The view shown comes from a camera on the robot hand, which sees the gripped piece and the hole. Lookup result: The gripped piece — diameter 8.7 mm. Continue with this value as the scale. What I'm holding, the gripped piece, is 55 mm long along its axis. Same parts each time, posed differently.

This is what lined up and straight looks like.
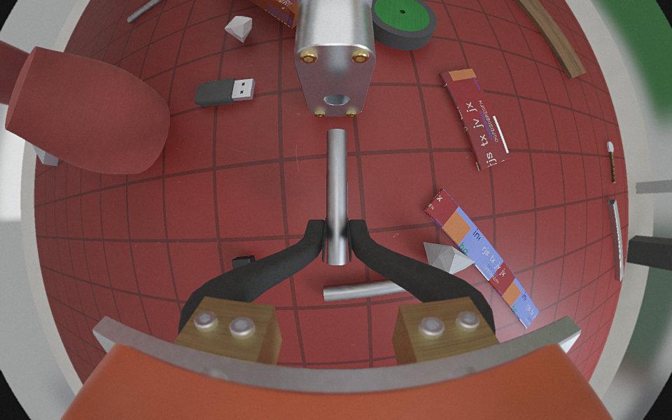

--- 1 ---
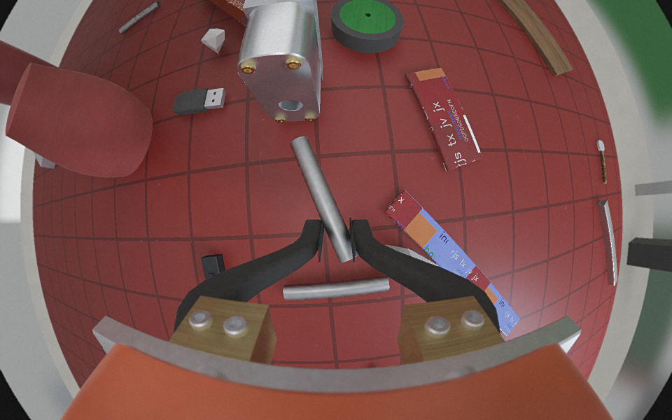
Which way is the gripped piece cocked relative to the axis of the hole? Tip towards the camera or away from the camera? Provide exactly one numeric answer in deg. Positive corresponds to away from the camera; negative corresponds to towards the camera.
10
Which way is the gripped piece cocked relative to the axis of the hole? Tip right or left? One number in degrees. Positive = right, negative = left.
-22
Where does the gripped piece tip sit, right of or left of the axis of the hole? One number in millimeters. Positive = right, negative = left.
5
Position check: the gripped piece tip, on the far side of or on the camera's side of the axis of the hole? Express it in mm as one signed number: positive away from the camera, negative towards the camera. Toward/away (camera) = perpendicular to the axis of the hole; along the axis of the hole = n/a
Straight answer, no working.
0
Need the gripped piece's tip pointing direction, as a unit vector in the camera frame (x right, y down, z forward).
[-0.40, -0.91, 0.13]

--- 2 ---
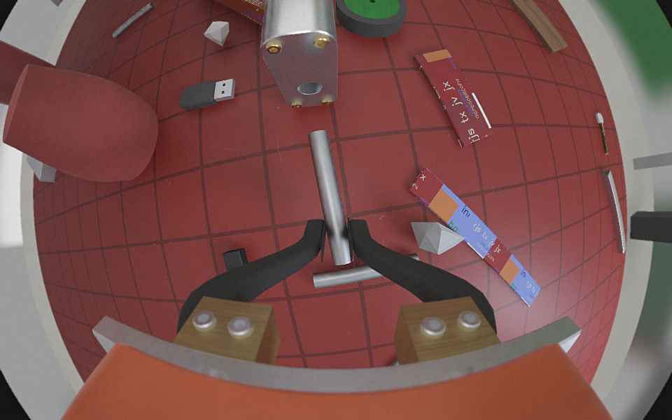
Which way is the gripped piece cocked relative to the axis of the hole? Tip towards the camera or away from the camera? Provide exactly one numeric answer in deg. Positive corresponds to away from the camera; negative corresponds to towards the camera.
1
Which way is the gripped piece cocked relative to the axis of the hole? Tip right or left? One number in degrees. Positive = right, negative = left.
-7
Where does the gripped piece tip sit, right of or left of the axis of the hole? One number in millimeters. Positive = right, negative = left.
2
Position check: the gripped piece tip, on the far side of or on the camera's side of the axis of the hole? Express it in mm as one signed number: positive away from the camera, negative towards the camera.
-2
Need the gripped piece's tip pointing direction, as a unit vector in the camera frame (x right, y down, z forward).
[-0.20, -0.98, 0.02]

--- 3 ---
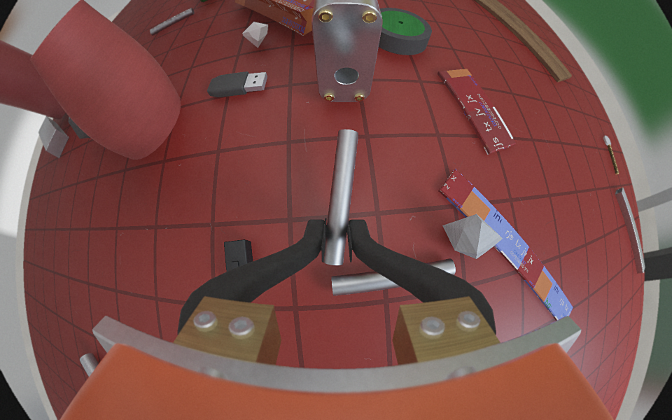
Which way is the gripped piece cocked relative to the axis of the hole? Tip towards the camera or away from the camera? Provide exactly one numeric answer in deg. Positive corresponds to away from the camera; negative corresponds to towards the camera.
-14
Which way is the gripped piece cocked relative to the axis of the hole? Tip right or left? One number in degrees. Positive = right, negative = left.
8
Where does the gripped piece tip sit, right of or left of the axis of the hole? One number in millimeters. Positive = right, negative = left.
0
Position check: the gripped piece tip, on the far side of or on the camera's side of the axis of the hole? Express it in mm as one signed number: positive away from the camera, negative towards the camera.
5
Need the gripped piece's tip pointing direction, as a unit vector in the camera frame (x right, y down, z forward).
[0.12, -0.99, 0.01]

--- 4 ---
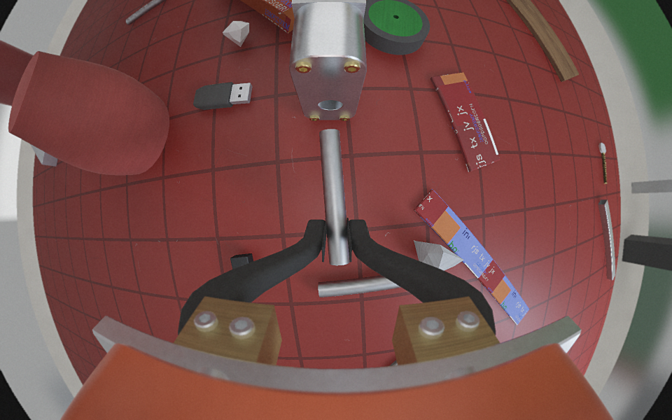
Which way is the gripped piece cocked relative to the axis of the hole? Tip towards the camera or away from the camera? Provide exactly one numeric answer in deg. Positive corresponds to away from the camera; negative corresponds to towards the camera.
0
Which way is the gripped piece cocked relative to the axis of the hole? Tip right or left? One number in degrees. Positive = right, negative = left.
-5
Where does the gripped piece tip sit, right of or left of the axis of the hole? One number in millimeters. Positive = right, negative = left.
0
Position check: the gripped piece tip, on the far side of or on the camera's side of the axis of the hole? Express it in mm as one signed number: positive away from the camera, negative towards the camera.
-6
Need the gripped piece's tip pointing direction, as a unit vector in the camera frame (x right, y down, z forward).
[-0.08, -1.00, 0.01]

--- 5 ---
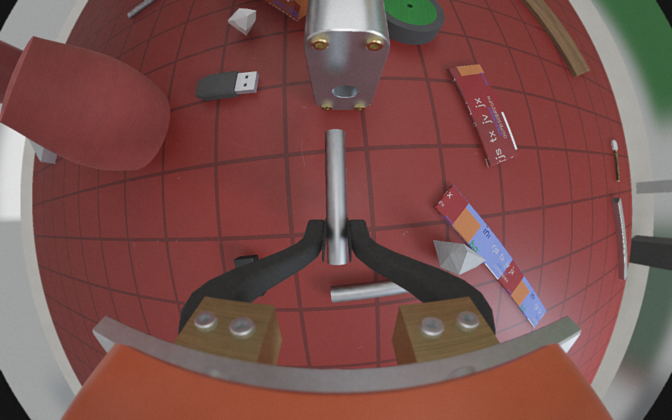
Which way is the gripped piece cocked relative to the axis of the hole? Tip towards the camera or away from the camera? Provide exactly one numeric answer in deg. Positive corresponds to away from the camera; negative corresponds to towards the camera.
1
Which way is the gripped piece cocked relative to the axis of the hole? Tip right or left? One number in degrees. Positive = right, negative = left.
-1
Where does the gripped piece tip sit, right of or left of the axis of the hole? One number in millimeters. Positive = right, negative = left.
-5
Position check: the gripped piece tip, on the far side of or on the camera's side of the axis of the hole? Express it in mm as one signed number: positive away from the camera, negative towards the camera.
6
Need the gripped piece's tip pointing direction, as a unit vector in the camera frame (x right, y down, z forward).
[-0.02, -1.00, 0.04]

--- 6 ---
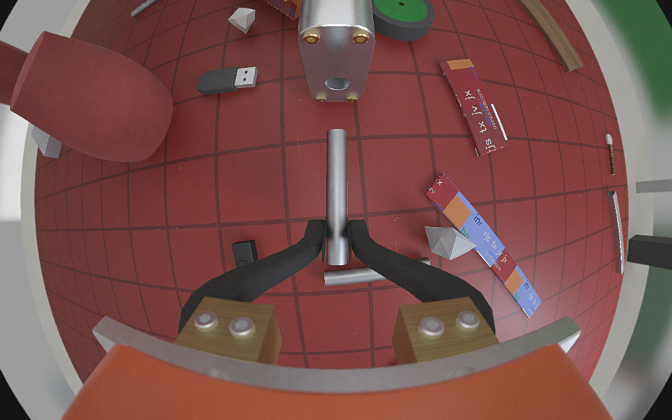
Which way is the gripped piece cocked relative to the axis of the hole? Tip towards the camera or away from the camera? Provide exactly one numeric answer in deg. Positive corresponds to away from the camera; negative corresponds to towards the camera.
0
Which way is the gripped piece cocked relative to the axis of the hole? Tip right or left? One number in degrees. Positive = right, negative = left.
0
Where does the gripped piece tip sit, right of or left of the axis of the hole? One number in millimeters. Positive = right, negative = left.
0
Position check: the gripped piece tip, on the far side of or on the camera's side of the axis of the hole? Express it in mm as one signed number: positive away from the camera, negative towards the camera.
0
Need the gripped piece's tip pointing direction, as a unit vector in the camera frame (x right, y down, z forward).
[0.00, -1.00, 0.02]
